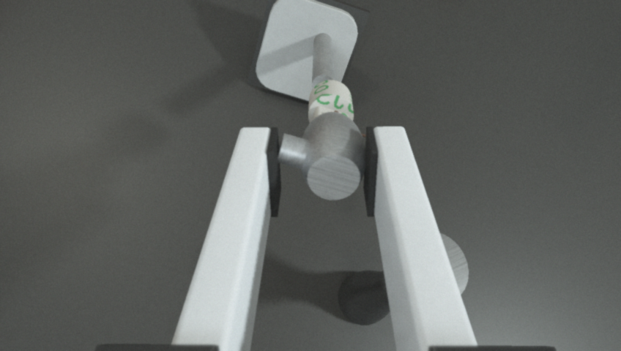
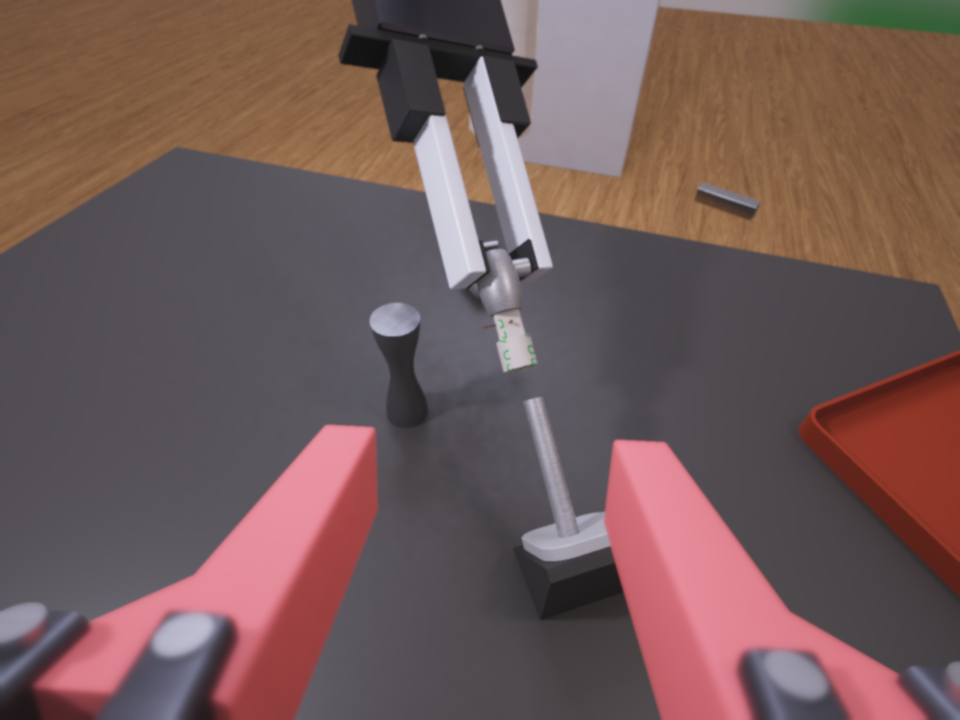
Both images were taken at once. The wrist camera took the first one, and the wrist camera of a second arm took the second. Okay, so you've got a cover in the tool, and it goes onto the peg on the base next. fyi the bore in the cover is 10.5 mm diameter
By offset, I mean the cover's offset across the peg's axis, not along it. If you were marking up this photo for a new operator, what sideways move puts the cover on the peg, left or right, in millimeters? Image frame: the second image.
Right, 2.1 mm
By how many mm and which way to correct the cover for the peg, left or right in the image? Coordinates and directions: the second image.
2.1 mm right
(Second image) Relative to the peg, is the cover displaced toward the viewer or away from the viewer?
Toward the viewer
